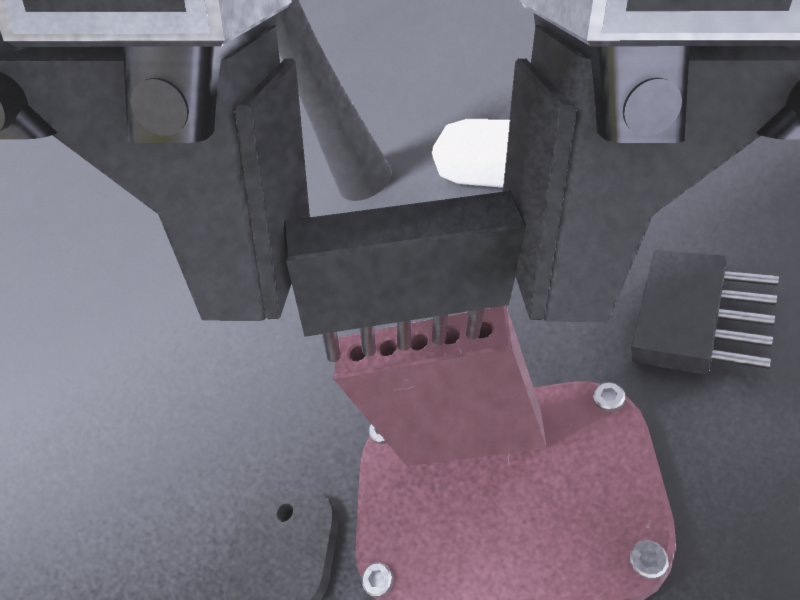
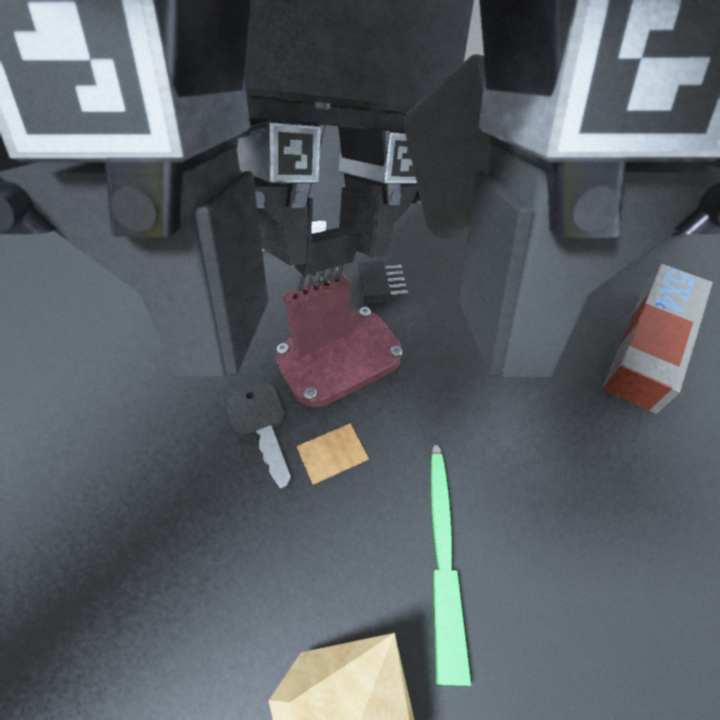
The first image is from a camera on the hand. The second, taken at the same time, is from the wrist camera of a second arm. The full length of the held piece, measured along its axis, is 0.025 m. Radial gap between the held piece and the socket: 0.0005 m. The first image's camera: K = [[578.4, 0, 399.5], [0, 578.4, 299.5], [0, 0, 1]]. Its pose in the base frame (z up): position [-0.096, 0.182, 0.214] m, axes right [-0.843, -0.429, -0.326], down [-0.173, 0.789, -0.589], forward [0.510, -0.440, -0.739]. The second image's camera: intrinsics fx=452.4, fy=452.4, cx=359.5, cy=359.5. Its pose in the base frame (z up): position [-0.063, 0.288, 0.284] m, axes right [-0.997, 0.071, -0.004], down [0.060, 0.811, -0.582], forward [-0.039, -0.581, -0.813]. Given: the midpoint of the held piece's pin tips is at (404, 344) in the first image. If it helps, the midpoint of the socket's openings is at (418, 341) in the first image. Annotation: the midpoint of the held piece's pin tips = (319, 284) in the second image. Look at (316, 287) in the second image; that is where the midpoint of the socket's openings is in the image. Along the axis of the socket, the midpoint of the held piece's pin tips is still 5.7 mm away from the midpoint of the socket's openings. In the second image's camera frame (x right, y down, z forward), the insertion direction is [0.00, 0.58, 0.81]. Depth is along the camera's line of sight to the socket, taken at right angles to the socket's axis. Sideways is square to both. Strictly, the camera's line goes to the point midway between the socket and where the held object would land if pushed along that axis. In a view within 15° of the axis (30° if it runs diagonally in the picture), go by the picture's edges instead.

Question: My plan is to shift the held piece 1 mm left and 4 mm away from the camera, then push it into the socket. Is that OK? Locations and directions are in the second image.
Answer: No. Tilt the held piece's upper end 17.5° left and 7.0° towards the camera, pivoting on its bottom. Twist it 11.0° clockwise, as seen from its upper end. Then make that move, and guide it straight in.

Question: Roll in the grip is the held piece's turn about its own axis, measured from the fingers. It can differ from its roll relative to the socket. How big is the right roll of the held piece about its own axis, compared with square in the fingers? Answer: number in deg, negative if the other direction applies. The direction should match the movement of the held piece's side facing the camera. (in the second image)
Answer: +11.0
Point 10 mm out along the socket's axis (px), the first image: (396, 303)
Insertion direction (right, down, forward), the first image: [0.33, 0.59, 0.74]
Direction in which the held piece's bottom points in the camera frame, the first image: [0.00, 0.61, 0.79]
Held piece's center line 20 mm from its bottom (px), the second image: (330, 243)
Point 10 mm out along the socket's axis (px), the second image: (314, 270)
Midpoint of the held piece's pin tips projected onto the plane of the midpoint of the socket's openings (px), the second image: (320, 293)
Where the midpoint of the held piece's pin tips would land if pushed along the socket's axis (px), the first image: (416, 365)
